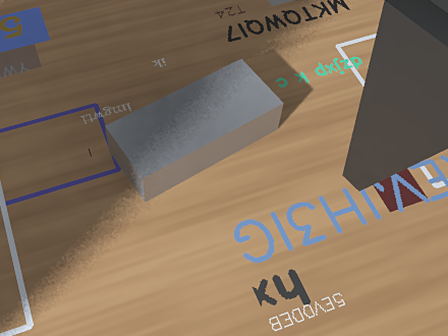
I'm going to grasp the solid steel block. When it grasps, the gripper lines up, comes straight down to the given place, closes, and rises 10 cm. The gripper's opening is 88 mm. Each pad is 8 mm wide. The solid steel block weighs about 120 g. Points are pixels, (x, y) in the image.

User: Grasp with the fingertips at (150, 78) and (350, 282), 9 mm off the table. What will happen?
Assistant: It's held firmly, and lifts cleanly.
